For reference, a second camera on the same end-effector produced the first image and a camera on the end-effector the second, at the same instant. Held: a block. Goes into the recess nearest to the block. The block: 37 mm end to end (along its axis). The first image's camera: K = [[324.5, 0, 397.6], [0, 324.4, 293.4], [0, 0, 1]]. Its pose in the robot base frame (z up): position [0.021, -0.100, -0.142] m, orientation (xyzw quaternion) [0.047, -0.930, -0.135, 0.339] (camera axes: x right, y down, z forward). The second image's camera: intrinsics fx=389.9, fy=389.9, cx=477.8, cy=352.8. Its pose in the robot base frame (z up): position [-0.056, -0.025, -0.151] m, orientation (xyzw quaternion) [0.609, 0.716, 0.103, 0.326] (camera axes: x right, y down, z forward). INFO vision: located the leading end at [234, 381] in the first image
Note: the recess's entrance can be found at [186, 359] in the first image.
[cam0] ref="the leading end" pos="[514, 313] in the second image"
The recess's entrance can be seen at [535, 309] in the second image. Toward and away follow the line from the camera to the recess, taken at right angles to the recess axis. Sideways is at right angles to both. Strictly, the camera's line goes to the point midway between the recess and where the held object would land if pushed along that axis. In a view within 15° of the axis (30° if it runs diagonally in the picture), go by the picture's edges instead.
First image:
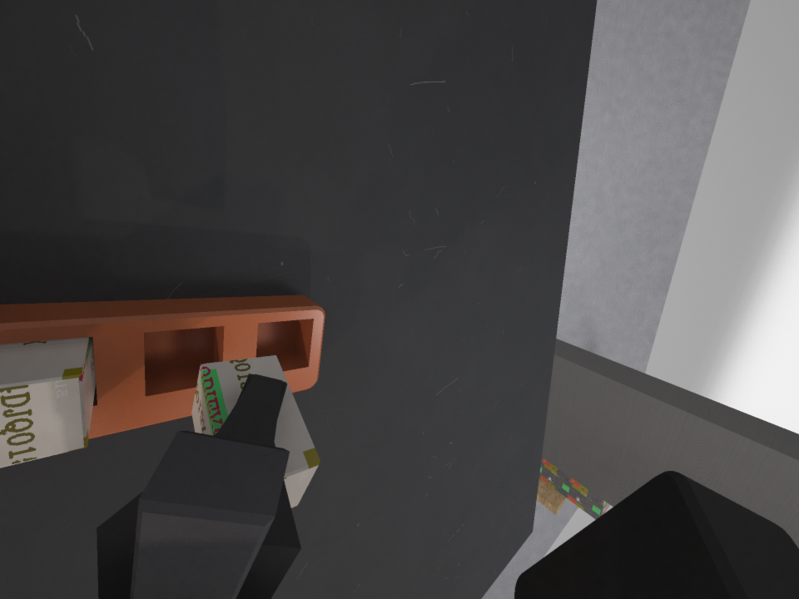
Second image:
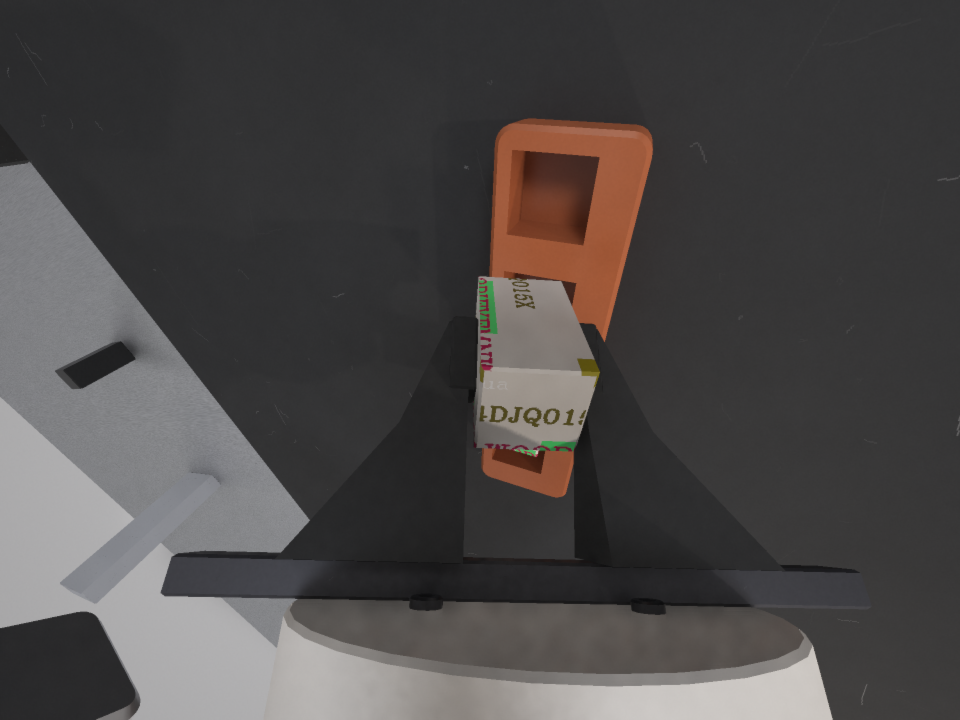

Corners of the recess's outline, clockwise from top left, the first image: [143, 332], [224, 326], [222, 382], [145, 396]
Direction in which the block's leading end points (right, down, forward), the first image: [-0.53, -0.60, 0.60]
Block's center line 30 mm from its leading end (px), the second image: [528, 389]
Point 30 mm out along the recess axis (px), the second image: [508, 362]
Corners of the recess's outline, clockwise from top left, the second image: [504, 270], [576, 283], [564, 345], [500, 331]
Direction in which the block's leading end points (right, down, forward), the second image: [-0.01, -0.58, 0.81]
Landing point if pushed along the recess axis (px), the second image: [534, 280]
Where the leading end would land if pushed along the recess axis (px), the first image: [219, 351]

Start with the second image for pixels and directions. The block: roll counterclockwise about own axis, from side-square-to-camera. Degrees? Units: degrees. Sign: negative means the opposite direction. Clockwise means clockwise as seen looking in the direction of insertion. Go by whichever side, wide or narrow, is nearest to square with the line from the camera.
-16

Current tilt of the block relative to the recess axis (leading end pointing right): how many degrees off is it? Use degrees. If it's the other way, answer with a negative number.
-19

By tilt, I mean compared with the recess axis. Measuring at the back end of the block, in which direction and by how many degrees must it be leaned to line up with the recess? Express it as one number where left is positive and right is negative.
+19°

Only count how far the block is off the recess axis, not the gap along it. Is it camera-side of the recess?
Yes.

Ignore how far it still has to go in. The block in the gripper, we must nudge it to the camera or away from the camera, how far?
Away from the camera, 8.7 mm.

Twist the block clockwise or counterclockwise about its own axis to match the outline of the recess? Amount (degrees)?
Counterclockwise, 3 degrees

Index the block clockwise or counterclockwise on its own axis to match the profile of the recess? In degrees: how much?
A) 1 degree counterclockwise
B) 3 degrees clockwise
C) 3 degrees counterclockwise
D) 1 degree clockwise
C
